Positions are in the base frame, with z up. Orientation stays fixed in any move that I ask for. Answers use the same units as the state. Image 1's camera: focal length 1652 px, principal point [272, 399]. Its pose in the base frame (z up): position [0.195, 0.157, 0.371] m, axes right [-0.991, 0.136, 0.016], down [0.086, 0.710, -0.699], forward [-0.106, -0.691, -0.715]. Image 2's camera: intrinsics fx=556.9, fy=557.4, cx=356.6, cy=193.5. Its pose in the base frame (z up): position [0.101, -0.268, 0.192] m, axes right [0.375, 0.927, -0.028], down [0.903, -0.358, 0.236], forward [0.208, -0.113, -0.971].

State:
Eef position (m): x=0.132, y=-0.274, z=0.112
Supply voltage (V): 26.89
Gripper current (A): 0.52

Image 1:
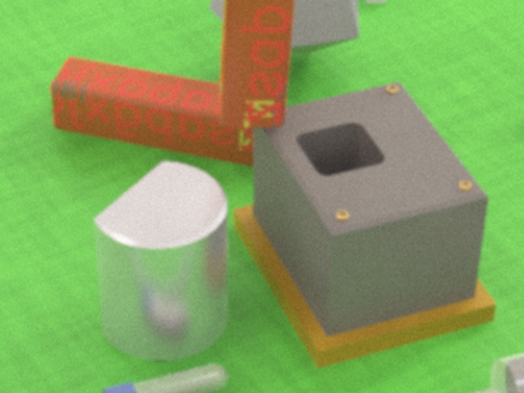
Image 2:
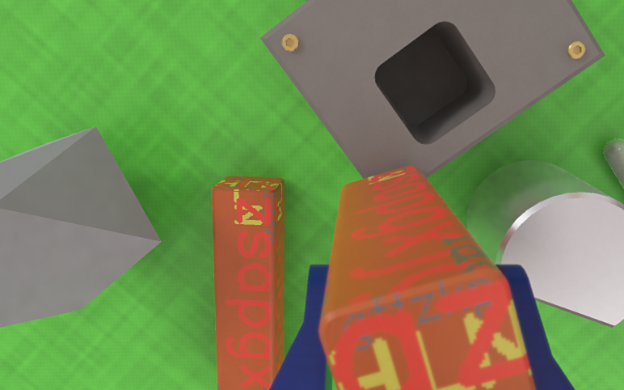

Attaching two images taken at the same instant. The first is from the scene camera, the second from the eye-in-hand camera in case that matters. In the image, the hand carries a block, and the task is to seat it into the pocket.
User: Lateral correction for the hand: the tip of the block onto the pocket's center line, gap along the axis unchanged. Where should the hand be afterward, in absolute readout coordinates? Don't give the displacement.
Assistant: x=0.107, y=-0.252, z=0.112
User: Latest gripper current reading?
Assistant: 0.52 A
